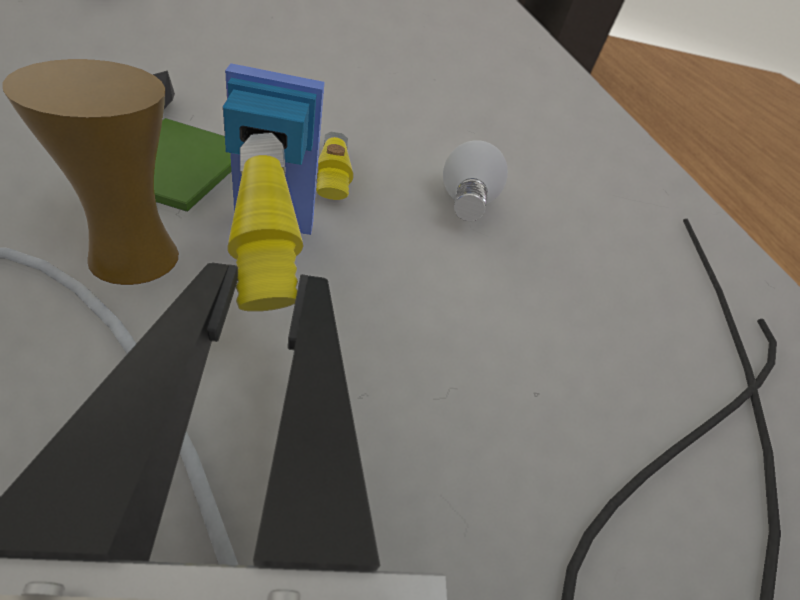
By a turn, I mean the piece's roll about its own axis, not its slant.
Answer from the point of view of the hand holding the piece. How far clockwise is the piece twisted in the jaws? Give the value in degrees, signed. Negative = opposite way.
-10

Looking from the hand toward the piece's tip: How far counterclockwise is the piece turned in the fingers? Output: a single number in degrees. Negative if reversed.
10

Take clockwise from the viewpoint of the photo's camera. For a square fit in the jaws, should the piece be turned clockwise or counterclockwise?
Clockwise
